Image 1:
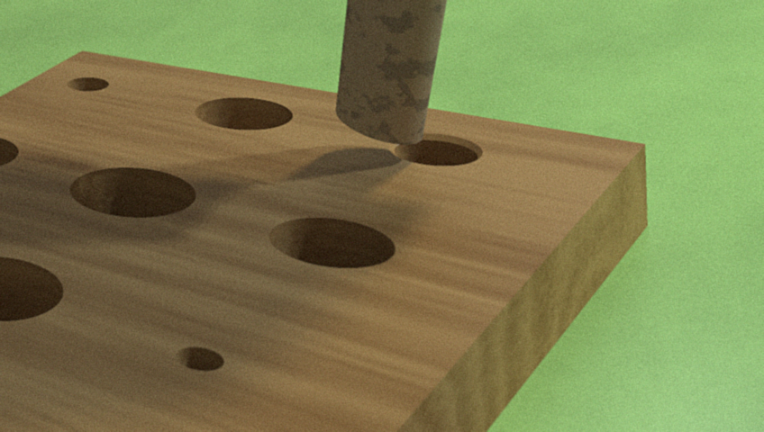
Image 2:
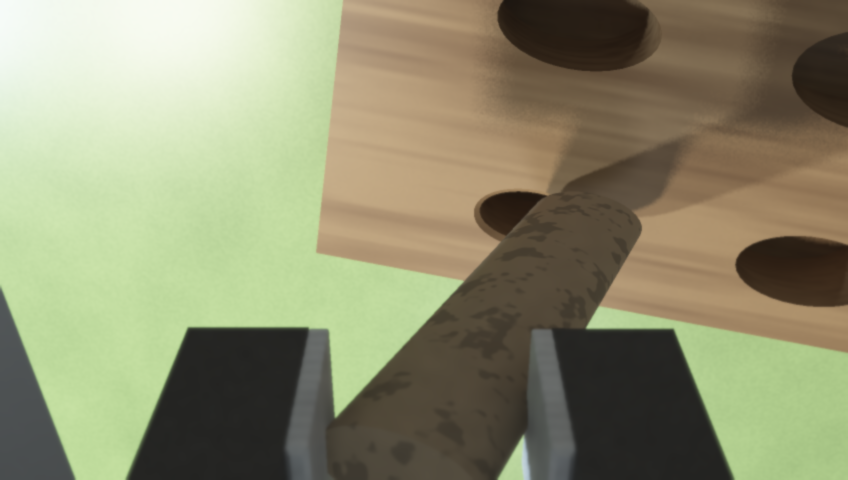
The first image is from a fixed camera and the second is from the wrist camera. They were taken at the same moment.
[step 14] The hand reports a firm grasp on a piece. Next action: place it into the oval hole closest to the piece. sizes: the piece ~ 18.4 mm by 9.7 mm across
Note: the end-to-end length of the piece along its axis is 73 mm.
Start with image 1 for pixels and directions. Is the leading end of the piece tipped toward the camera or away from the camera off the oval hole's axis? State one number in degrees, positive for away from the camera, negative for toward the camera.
14.1

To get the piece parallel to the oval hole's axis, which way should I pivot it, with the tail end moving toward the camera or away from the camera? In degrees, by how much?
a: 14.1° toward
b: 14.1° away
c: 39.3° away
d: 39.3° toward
b

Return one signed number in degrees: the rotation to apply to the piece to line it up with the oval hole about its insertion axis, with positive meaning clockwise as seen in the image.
8.9

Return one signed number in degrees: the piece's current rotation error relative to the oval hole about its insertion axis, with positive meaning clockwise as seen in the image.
-8.9

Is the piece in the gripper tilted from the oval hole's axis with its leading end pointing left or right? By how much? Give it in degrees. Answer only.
13.6° left

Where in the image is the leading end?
x=378, y=123

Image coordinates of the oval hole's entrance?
x=434, y=149

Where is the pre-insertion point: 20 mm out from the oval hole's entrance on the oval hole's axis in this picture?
x=422, y=57

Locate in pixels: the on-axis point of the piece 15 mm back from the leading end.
x=387, y=61

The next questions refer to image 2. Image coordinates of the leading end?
x=587, y=220

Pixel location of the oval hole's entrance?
x=531, y=220

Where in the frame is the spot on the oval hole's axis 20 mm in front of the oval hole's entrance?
x=531, y=279

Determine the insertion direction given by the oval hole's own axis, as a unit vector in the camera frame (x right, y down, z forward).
[0.10, -0.49, 0.86]

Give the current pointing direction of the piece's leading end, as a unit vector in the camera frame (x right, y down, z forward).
[0.41, -0.36, 0.84]

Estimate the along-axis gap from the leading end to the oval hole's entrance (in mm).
7.5

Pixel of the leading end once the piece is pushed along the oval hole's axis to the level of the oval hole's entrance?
x=584, y=200

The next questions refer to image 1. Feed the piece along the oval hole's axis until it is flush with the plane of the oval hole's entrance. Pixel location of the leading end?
x=384, y=156

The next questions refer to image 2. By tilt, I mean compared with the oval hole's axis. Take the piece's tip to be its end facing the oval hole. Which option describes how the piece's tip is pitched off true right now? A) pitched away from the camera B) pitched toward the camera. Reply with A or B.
A

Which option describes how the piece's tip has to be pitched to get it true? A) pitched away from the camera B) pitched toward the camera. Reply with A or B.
B
